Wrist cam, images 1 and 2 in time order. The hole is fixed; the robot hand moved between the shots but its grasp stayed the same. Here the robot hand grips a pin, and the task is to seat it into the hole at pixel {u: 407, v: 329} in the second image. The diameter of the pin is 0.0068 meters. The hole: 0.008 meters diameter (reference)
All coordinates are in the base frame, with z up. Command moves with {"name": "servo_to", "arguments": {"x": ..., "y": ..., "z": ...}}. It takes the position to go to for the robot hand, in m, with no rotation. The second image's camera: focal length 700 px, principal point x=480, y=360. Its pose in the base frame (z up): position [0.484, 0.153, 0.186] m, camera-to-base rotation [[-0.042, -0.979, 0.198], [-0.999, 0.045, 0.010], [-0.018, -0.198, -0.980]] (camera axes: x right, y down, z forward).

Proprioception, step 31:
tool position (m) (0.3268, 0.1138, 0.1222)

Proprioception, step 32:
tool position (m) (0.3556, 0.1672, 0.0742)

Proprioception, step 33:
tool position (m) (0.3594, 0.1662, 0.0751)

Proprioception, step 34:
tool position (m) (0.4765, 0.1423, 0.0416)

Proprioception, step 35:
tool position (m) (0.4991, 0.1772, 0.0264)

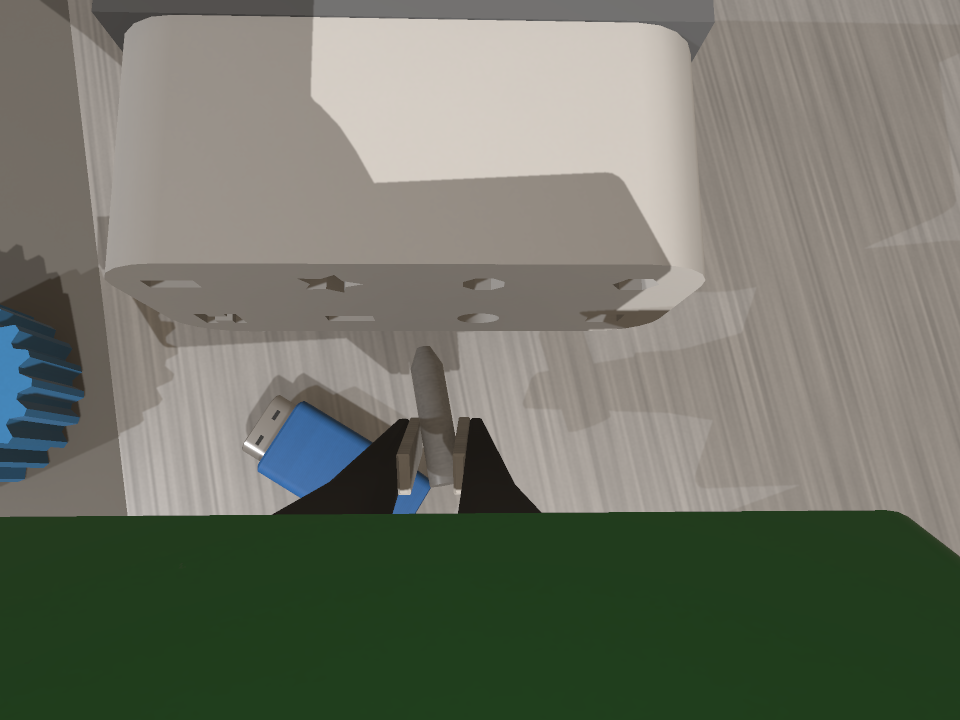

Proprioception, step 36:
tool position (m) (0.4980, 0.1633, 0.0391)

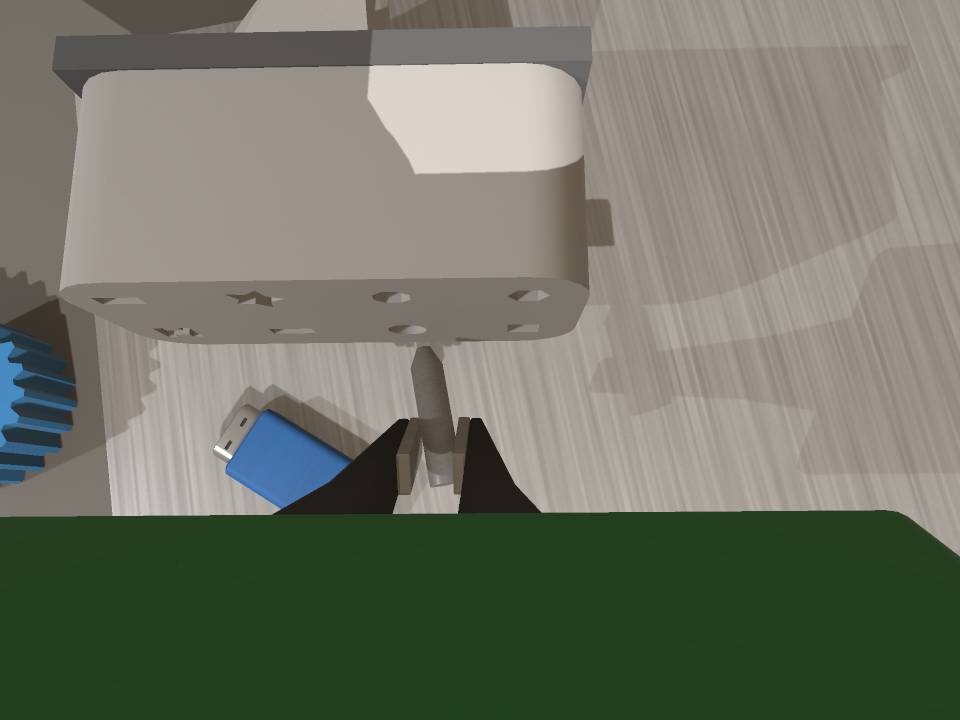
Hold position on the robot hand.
{"name": "servo_to", "arguments": {"x": 0.4980, "y": 0.1633, "z": 0.0391}}
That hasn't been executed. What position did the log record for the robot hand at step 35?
(0.4991, 0.1772, 0.0264)
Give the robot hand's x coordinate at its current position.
0.4980 m
